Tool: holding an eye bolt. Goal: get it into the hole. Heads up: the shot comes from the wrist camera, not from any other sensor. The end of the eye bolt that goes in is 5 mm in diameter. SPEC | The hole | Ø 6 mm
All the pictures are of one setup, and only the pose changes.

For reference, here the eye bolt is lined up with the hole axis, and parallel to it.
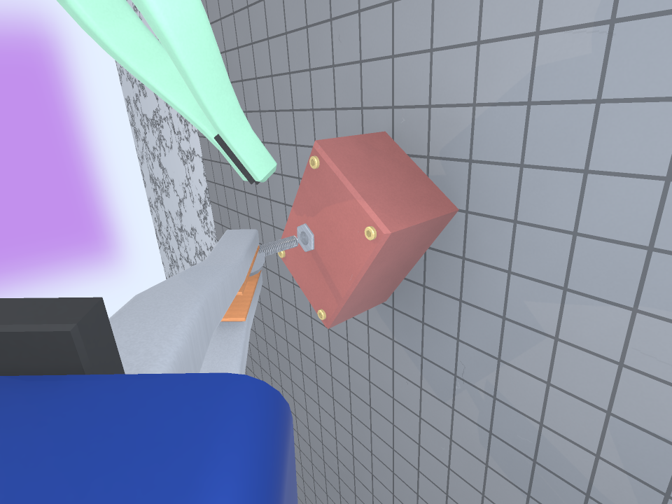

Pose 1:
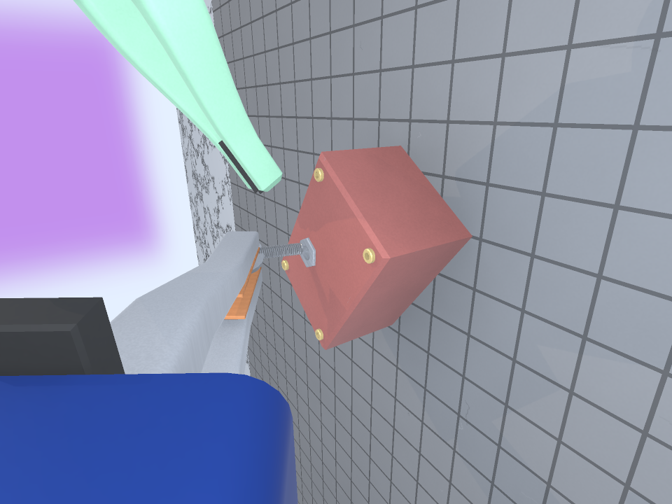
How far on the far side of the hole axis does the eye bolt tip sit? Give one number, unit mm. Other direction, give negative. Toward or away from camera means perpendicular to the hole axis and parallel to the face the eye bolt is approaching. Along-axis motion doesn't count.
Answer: +2.7
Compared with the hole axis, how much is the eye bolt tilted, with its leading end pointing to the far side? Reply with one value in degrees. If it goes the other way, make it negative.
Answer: -5.7
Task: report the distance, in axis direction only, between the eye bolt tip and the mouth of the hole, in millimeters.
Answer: 0.5 mm

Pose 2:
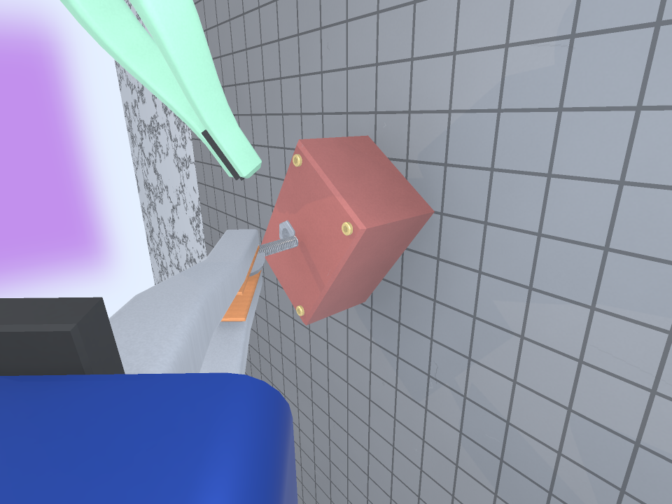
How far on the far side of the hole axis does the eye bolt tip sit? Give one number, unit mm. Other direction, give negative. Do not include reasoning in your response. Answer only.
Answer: -8.3
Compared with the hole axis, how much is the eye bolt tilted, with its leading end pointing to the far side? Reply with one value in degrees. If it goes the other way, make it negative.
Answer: -1.4
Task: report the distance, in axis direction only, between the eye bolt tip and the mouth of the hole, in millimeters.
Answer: 1.0 mm

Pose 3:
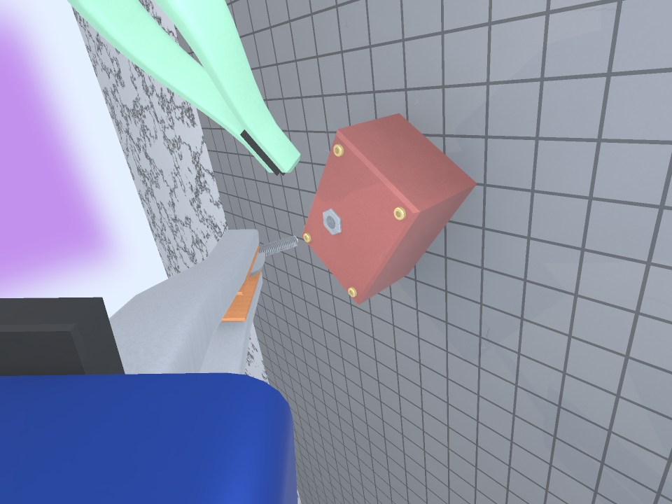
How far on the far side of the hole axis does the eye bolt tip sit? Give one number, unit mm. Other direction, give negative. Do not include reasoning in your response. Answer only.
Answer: -0.8
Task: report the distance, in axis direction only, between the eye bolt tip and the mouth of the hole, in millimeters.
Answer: 20.8 mm

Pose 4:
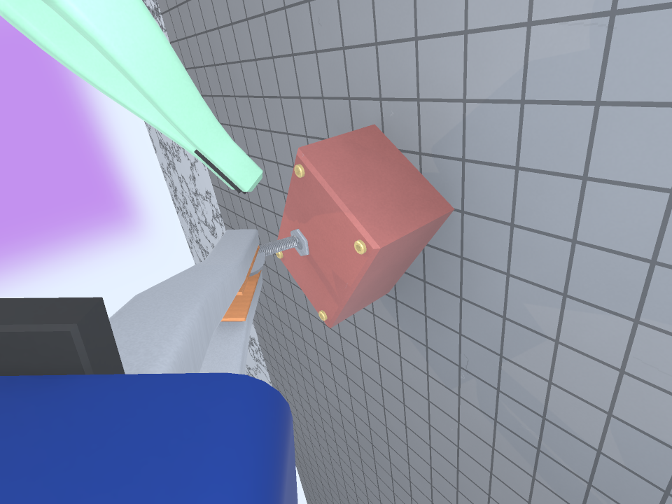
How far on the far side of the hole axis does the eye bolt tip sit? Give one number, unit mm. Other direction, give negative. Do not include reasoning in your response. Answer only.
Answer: +0.8
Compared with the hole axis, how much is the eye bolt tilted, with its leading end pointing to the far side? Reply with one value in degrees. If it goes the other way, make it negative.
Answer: +5.0
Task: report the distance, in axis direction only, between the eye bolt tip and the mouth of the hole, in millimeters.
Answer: 0.5 mm
